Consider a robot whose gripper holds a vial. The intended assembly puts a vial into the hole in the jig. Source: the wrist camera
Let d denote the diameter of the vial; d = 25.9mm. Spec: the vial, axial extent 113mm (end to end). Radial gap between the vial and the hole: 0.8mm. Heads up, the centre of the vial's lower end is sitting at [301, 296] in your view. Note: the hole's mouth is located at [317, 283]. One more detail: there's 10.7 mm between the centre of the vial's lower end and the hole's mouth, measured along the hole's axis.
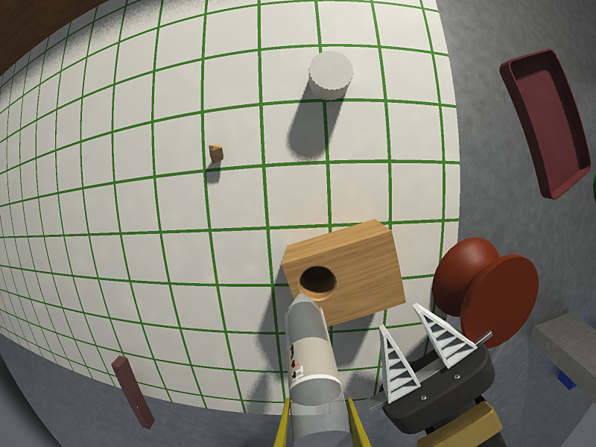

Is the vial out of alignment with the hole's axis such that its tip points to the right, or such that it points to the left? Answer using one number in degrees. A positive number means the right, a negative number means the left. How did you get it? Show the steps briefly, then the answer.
Tip at [301, 296]
50 mm back along its center line: [308, 345]
If it were straight, that would be at [298, 335]
The difference has a component of 9.6 px to the right
At about 1.75 px/mm, that's 9.6 / 1.75 = 5.5 mm
Its tail end leans asin(5.5 / 50) = 6° that way, so its tip points to the left
=> -6
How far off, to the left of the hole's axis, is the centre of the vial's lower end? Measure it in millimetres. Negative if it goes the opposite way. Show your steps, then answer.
Tip at [301, 296], hole at [317, 283]
Gap along the axis ≈ 10.7 mm
Pushed straight in, it lands at [301, 290]
Its miss has a component of 15.7 px to the left
Scale that way ≈ 1.3 px/mm
Offset = 15.7 / 1.3 = 12.1 mm
=> 12.1
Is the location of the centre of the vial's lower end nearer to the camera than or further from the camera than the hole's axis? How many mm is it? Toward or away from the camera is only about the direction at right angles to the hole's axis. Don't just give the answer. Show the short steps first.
Tip at [301, 296], hole at [317, 283]
Gap along the axis ≈ 10.7 mm
Pushed straight in, it lands at [301, 290]
Its miss has a component of 6.9 px further from the camera
Scale that way ≈ 1.17 px/mm
Offset = 6.9 / 1.17 = 5.9 mm
=> Further, 5.9 mm
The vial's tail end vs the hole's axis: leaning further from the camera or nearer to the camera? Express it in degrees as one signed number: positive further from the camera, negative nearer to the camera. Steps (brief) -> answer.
If it were straight, the vial would be seen about 27° from end-on
It's seen about 36° from end-on
Its tail end leans 36 - 27 = 9° further from the camera, so its tip points nearer to the camera
=> 9
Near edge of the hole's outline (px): [317, 267]
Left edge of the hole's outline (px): [299, 283]
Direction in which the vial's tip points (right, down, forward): [-0.07, -0.34, 0.94]
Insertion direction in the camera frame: [0.04, -0.19, 0.98]
